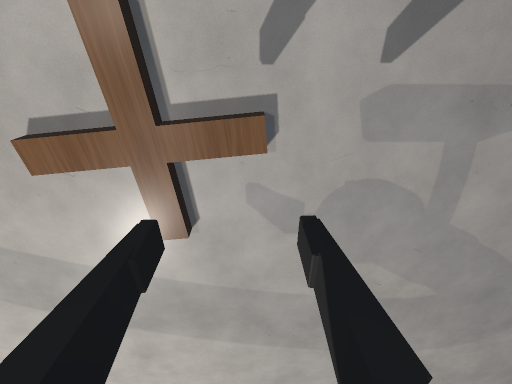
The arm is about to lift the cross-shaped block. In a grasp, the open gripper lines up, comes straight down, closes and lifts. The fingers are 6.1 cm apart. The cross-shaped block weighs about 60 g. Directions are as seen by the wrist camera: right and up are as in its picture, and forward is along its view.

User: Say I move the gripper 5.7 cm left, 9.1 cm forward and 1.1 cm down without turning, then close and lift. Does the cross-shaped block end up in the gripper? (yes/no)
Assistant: yes

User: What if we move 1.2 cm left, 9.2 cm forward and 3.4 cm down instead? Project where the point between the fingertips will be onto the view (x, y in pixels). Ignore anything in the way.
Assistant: [228, 254]

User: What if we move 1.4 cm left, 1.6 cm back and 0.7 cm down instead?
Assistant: [189, 258]
